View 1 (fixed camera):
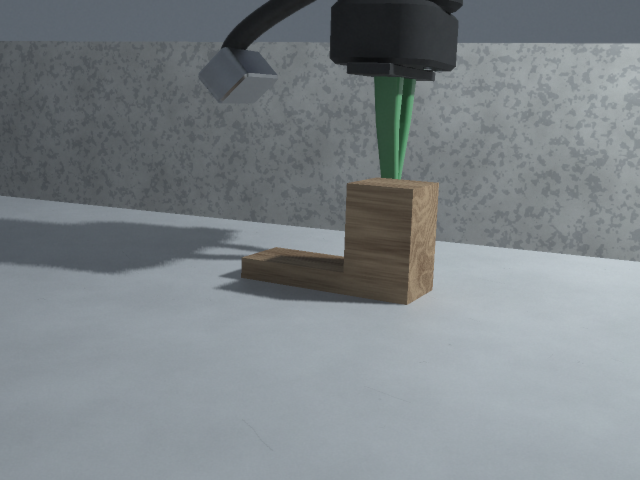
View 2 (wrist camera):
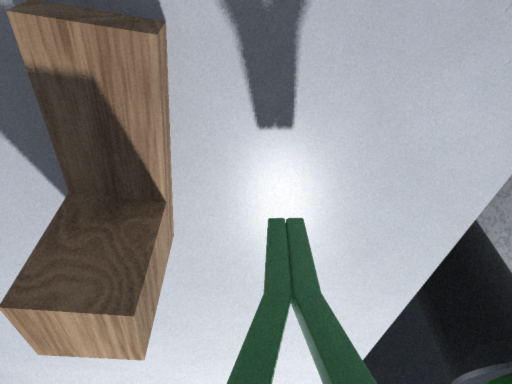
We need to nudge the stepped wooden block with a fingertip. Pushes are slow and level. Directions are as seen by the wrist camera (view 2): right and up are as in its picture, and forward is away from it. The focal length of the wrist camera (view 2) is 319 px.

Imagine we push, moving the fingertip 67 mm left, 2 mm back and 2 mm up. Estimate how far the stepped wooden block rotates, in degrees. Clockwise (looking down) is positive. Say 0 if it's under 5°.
0

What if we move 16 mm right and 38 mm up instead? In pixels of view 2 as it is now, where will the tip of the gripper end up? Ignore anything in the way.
[329, 119]

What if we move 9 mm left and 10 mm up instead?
[259, 197]

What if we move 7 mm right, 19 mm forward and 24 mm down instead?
[298, 278]

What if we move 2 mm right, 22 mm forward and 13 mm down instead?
[284, 251]

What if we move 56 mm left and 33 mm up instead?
[129, 134]

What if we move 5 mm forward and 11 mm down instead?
[283, 255]
